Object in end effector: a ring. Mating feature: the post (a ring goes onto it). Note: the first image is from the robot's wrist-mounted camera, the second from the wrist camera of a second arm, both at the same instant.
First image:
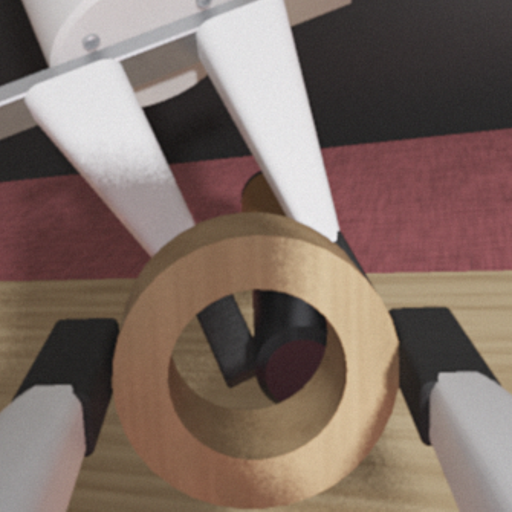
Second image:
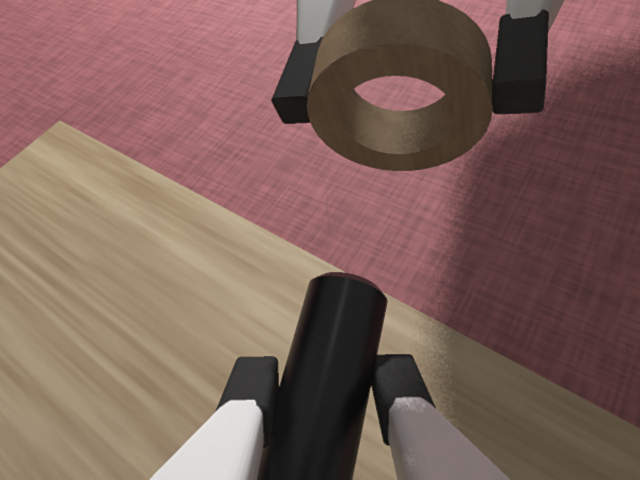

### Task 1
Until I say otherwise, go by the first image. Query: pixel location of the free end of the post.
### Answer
[302, 374]
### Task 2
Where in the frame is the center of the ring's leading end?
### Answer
[249, 335]
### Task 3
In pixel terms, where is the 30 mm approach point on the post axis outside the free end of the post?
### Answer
[318, 470]
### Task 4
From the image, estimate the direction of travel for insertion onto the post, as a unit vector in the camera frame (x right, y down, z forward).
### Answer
[0.01, -0.20, 0.98]
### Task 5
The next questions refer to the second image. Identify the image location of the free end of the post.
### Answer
[349, 286]
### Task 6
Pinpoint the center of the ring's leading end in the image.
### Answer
[396, 119]
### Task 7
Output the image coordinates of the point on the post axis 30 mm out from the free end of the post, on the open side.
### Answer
[374, 185]
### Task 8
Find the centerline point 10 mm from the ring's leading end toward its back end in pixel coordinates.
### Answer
[399, 84]
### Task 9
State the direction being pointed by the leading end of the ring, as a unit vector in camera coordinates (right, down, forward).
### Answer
[-0.15, 0.89, -0.43]
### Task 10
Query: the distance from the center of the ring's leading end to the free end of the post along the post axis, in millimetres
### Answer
30.0
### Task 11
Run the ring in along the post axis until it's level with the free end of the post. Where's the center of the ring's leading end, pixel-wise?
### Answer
[368, 237]
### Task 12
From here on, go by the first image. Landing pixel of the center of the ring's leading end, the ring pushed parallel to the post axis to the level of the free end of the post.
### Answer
[247, 264]
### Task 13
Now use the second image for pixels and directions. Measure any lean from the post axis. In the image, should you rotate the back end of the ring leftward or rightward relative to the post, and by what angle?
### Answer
Rightward, 6°
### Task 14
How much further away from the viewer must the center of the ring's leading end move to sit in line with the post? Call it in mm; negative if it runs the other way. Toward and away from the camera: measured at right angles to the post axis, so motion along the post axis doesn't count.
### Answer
26.0
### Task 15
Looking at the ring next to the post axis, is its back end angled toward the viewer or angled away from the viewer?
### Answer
toward
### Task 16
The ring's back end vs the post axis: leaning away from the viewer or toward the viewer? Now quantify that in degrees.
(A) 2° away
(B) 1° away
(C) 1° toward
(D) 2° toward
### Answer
D
